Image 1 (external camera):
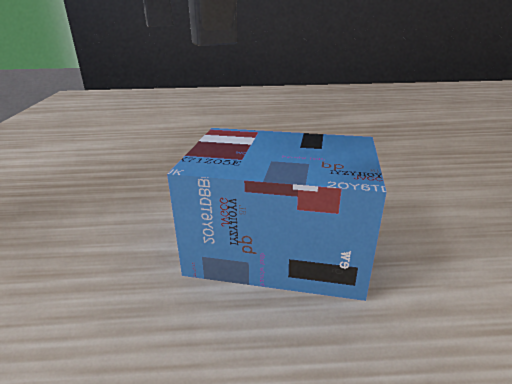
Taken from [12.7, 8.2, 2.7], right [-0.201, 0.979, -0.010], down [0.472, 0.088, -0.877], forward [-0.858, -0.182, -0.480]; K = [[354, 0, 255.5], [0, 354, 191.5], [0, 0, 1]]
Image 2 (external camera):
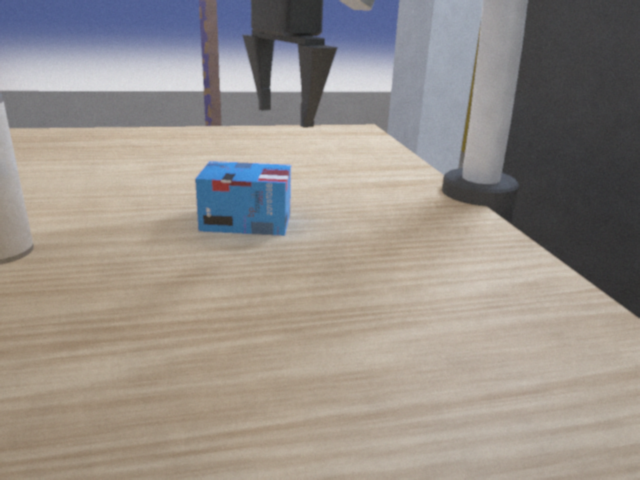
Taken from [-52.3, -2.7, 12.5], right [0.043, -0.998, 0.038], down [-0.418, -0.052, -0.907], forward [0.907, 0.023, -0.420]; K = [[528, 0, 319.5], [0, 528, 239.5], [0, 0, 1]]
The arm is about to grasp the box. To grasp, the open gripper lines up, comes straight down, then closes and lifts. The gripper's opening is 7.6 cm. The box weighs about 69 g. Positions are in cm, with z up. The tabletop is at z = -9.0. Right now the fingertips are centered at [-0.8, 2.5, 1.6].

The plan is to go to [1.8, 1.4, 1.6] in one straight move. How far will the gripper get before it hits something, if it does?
All the way
